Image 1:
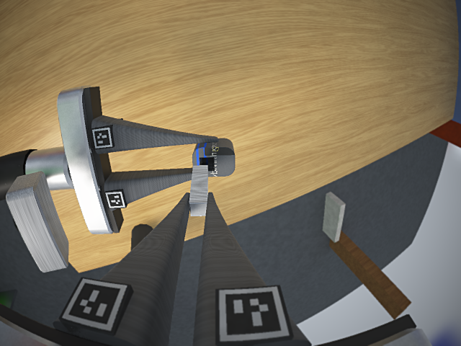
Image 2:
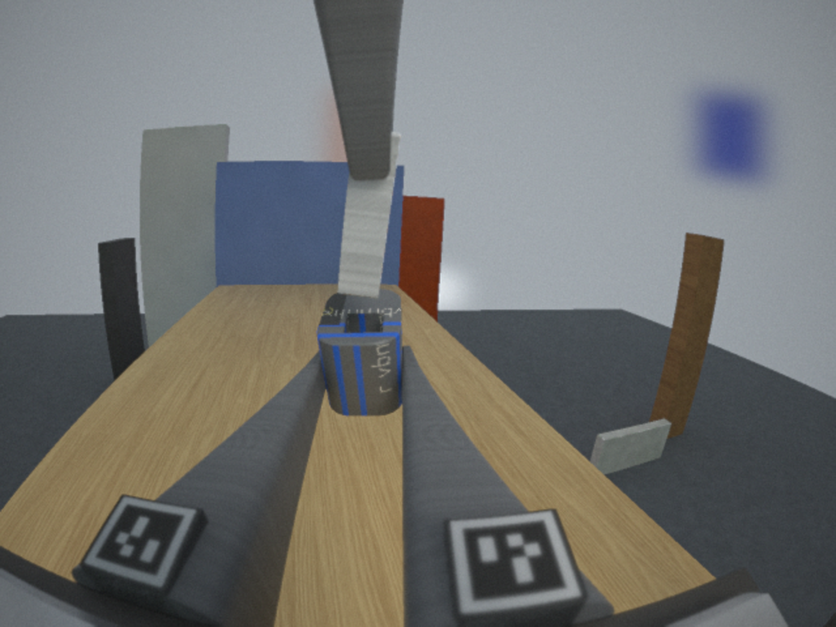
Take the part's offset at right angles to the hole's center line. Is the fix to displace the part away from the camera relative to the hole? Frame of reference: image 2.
Yes

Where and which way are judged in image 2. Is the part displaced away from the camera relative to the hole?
No

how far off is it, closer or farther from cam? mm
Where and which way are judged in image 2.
closer, 3.9 mm

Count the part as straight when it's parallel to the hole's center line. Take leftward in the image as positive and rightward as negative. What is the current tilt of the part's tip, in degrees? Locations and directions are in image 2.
10°

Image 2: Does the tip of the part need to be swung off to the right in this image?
Yes.

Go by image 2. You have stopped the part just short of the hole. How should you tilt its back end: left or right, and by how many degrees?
Left, 10°
